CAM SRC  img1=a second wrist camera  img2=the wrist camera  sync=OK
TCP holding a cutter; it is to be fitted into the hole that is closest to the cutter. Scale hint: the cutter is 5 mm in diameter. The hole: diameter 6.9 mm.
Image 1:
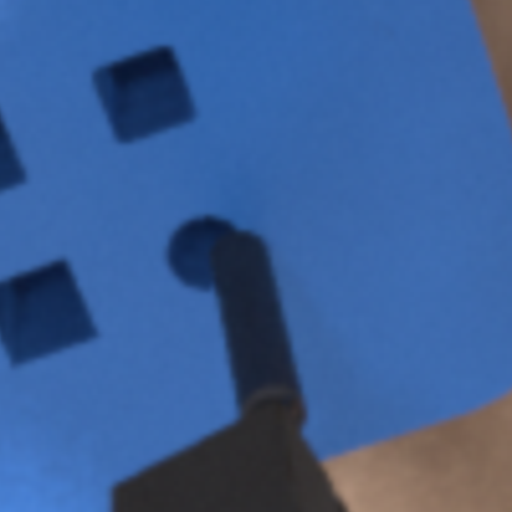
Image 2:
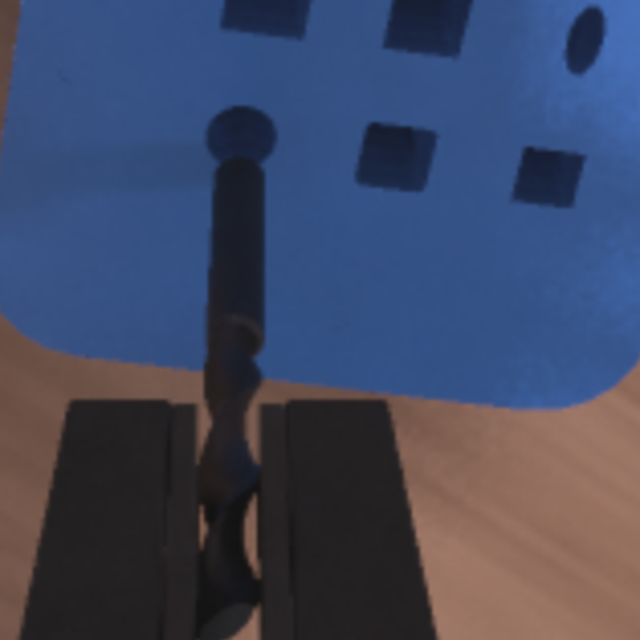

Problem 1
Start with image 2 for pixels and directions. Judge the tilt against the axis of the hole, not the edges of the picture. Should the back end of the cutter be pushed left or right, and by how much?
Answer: Right, 3°

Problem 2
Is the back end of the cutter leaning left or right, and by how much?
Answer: Left, 3°

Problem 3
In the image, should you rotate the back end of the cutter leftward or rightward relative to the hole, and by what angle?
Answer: Rightward, 3°

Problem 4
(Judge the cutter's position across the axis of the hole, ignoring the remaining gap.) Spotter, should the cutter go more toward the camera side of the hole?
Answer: Yes

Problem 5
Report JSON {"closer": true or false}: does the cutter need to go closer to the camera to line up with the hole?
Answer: {"closer": true}

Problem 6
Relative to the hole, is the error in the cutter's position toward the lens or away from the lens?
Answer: Away from the lens
